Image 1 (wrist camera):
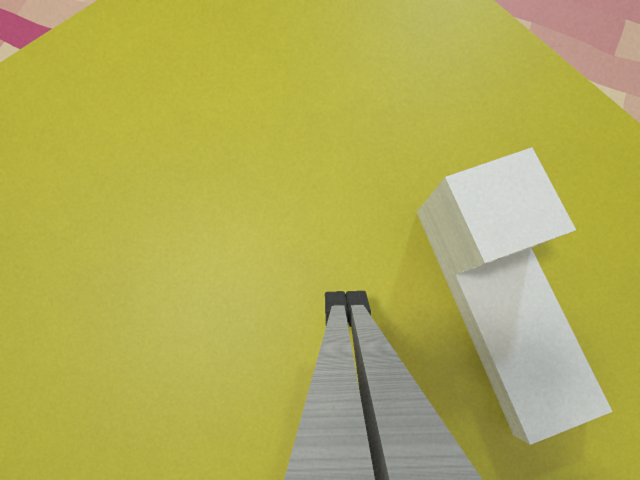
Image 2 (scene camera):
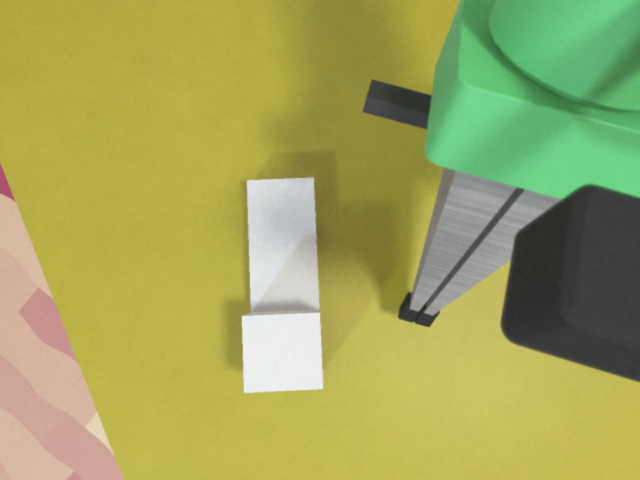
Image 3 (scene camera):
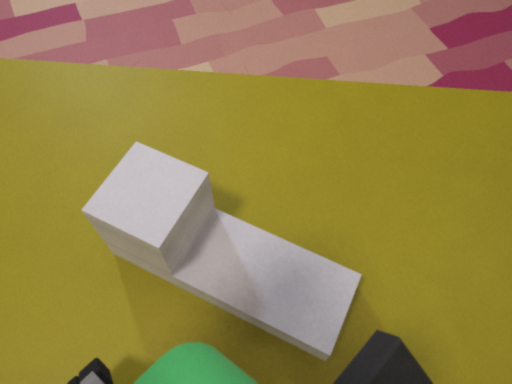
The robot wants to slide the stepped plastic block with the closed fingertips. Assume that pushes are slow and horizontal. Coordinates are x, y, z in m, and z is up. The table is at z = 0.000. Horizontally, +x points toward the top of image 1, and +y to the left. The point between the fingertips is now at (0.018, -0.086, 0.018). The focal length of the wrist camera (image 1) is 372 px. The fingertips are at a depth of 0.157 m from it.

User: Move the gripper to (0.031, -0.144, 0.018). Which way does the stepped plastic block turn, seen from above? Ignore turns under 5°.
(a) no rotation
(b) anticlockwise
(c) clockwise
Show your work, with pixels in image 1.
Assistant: The push goes from (345, 299) to (479, 269).
In image 1, it goes mostly right.
The center of mass is at (499, 266).
The push's line passes through the center of mass.
Pushing right, through the center of mass, slides it with almost no turn.
Answer: a
